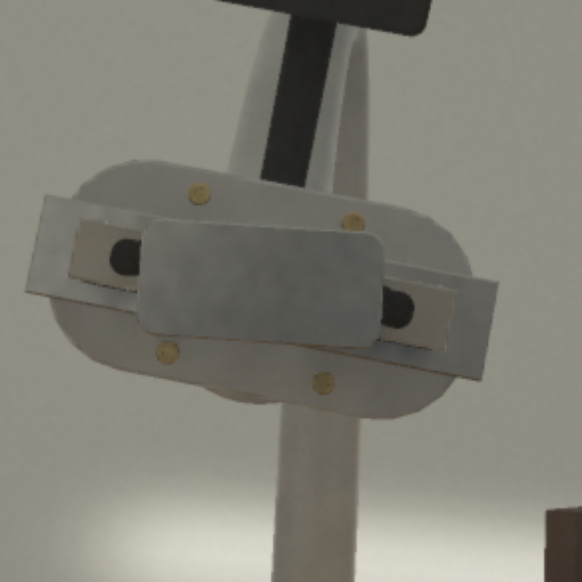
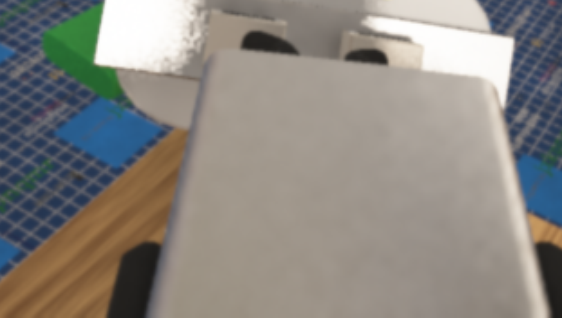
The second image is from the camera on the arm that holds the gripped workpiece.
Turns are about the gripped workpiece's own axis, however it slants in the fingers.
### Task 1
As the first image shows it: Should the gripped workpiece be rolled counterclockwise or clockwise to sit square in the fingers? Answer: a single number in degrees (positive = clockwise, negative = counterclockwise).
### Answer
7
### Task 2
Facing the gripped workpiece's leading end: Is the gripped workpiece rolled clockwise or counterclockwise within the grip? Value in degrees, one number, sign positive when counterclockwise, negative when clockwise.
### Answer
7
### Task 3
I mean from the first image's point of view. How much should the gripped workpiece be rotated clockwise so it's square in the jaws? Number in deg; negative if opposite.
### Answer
7
